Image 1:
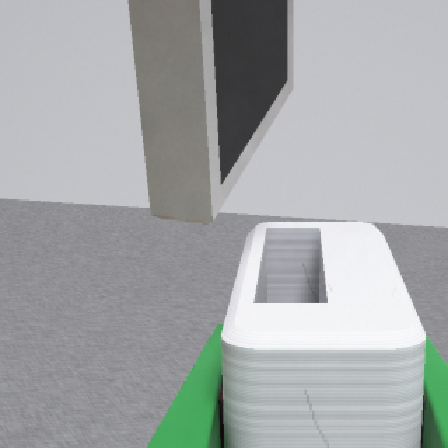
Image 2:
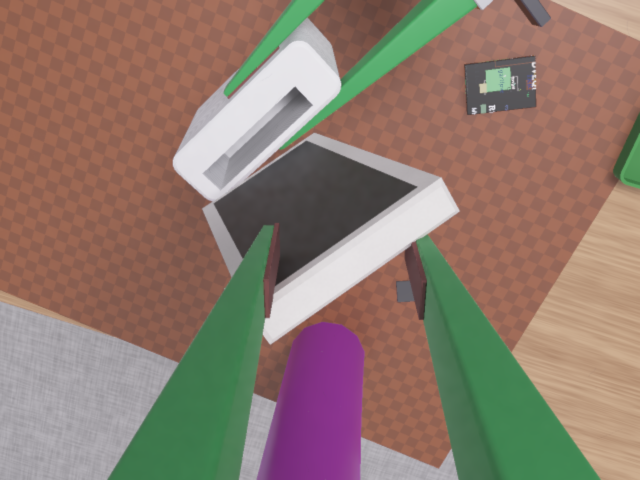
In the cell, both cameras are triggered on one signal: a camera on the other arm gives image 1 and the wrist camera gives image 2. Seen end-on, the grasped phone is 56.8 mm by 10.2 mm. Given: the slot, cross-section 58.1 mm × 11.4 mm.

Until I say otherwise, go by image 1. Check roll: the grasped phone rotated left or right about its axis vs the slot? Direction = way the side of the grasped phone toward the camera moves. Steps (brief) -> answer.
Across its leading end, its midline runs from (212, 148) to (251, 152)
Matched to the slot, that would run from (211, 150) to (252, 150)
So it's rolled about 12° left
Answer: Left

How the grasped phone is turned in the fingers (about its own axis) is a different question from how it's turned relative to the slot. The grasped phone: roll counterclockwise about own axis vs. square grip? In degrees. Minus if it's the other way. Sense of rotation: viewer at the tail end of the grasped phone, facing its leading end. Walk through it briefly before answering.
Across its leading end, its midline runs from (212, 148) to (251, 152)
Square in the fingers, that would run from (218, 144) to (245, 156)
So it's rolled about 32° counterclockwise
Answer: +32

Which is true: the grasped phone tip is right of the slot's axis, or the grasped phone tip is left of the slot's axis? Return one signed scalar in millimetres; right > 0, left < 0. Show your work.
Leading end at (231, 150), slot at (292, 259)
Gap along the axis ≈ 19.2 mm
Pushed straight in, it lands at (234, 253)
Its miss has a component of 57.9 px left
Scale that way ≈ 5.38 px/mm
Offset = 57.9 / 5.38 = 10.8 mm
Answer: -10.8

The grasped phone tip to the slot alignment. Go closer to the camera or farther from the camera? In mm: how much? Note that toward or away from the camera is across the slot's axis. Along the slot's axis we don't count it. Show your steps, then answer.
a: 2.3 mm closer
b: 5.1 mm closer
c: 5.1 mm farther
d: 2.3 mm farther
Image 1: leading end at (231, 150), slot at (292, 259)
Image 2: leading end at (264, 179), slot at (256, 140)
Let g be the gap along the axis, d the offset away from image 1's camera, and s the offset to the right in image 1
s ≈ -10.8 mm
In image 1 it looks 19.7 mm out along the axis: 0.97 g + 0.23 d + 0.01 s = 19.7
In image 2 it looks 15.7 mm out along the axis: 0.32 g + 0.8 d - 0.51 s = 15.7
Solving: g = 19.2 mm, d = 5.1 mm
Answer: b

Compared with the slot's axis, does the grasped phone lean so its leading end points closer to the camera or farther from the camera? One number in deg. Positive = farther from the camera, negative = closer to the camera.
+18

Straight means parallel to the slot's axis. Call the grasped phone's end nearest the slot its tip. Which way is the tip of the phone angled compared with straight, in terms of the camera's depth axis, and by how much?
Away from the camera, 18°
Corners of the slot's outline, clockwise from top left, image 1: (266, 227), (319, 227), (327, 303), (253, 303)
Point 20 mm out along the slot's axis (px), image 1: (291, 148)
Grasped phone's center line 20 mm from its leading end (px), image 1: (226, 40)
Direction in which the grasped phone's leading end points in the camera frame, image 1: [0.00, 0.80, 0.59]
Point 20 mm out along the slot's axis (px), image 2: (253, 155)
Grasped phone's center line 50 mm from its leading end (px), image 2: (289, 201)
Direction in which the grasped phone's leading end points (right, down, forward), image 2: [-0.25, -0.24, 0.94]
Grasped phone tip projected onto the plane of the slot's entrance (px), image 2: (266, 163)

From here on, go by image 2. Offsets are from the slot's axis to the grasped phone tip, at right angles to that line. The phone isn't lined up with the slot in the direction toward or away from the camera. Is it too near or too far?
Too far

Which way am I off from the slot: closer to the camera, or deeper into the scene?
Deeper into the scene.
